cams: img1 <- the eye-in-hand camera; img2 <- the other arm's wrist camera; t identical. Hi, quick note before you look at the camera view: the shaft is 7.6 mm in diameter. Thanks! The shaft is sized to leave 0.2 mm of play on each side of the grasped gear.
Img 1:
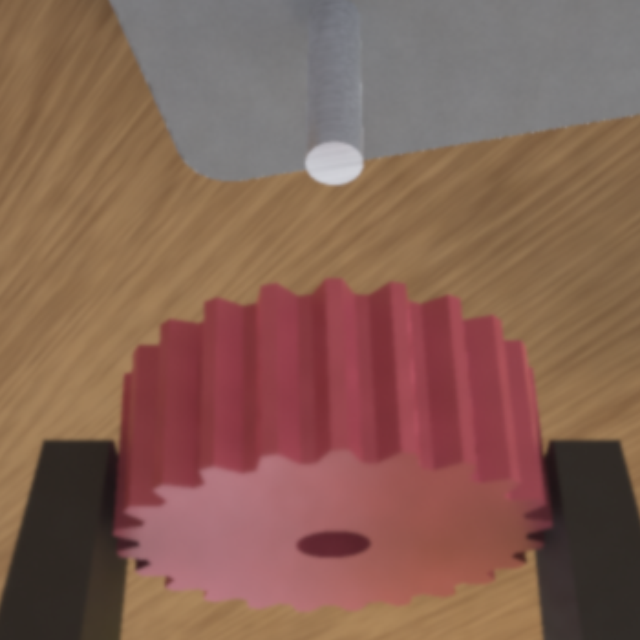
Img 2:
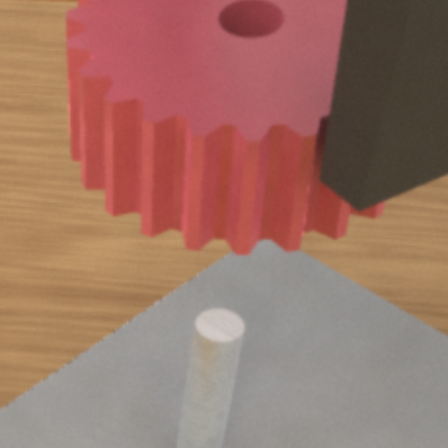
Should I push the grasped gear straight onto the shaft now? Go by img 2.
Not yet. Swing the grasped gear's rear end 3° right and 5° to the far side, pivoting on its leading end. Shift the grasped gear 1.5 mm right and 0.5 mm to the far side. Then push it straight on.
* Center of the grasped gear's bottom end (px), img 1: [328, 394]
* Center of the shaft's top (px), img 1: [334, 163]
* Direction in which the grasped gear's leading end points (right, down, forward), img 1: [-0.03, -0.89, 0.45]
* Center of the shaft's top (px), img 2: [219, 324]
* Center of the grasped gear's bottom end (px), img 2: [240, 133]
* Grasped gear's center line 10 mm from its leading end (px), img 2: [246, 73]
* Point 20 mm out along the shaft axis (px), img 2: [237, 224]
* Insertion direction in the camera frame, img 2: [0.03, 0.67, 0.74]
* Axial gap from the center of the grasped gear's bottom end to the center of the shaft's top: 35.7 mm
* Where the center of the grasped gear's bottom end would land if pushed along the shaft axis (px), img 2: [209, 325]
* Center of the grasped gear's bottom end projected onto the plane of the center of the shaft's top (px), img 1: [329, 172]
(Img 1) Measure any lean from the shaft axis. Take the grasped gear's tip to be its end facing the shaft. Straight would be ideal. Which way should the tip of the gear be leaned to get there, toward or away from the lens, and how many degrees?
Away from the lens, 6°
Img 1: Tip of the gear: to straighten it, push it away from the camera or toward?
Away
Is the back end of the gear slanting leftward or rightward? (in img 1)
It slants rightward.
